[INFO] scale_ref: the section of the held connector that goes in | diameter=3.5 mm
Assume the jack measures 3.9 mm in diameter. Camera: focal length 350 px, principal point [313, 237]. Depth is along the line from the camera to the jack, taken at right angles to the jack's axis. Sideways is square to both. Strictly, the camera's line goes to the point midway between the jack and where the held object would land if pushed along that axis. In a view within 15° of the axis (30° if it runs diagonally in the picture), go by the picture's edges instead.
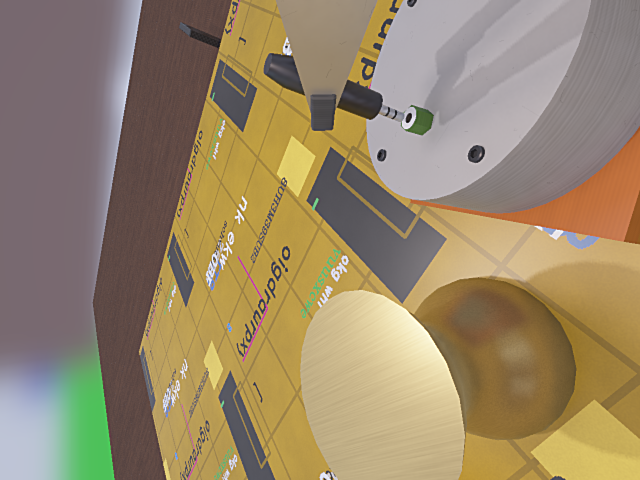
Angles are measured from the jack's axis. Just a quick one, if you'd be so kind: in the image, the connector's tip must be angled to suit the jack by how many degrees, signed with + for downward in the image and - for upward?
-4°
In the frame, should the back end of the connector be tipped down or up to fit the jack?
down
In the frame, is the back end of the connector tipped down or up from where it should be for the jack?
up
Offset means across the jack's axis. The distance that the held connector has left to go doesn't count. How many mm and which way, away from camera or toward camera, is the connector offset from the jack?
2.0 mm away from the camera.
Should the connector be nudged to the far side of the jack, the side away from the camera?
No
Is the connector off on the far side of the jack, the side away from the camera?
Yes
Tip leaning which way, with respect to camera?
Away from the camera.
